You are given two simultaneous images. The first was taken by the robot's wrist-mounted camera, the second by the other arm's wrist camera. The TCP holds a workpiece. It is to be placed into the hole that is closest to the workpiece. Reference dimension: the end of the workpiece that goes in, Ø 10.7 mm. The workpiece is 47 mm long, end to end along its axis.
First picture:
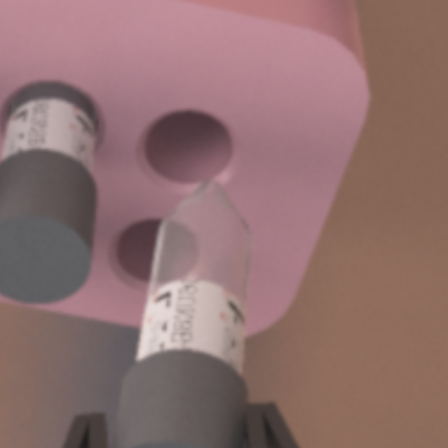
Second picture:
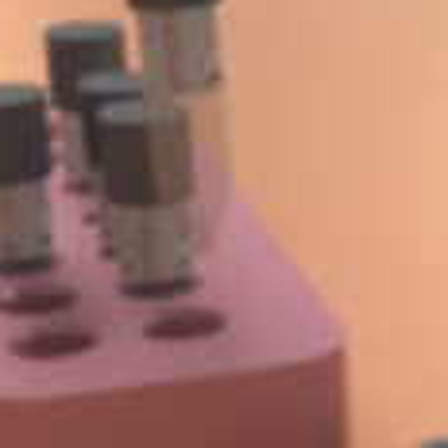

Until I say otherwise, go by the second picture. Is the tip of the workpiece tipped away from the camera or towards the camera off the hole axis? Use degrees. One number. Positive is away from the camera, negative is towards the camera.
-4
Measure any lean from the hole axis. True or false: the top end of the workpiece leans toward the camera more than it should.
False
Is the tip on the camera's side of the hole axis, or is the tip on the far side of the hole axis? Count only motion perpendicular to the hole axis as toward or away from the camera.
camera's side
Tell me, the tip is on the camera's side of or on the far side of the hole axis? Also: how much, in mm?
1 mm to the camera's side
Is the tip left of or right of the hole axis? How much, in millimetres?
4 mm right
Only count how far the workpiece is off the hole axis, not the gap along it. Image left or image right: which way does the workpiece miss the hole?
Image right
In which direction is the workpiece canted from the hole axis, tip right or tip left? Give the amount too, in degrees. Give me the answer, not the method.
2 degrees right
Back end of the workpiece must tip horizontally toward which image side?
Right
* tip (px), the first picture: [211, 188]
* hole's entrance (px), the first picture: [188, 153]
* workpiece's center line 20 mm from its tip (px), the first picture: [197, 300]
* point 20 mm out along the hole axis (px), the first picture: [187, 255]
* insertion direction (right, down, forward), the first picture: [0.02, -0.66, 0.75]
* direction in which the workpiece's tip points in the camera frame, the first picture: [0.11, -0.66, 0.74]
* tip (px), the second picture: [202, 251]
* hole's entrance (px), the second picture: [181, 323]
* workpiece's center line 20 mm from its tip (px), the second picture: [187, 108]
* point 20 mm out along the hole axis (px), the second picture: [170, 186]
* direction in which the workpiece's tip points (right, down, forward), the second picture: [0.06, 0.95, 0.30]
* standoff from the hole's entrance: 11 mm
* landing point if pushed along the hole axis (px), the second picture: [208, 325]
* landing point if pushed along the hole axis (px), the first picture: [211, 135]
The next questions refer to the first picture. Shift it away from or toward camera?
Away
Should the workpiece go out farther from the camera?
Yes
